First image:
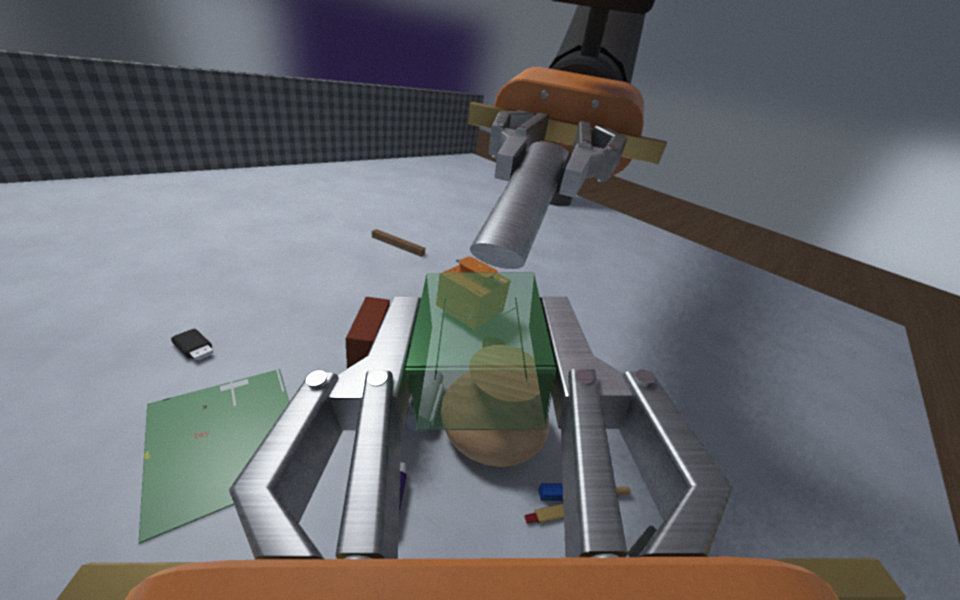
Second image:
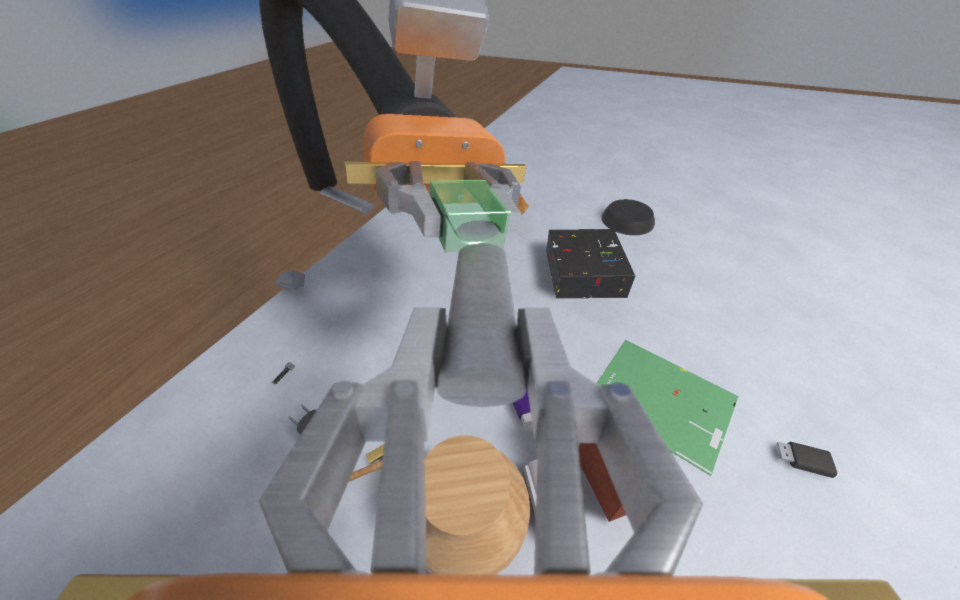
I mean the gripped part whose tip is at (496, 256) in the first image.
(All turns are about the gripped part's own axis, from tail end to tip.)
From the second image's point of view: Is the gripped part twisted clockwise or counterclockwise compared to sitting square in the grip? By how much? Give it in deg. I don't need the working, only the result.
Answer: 0°
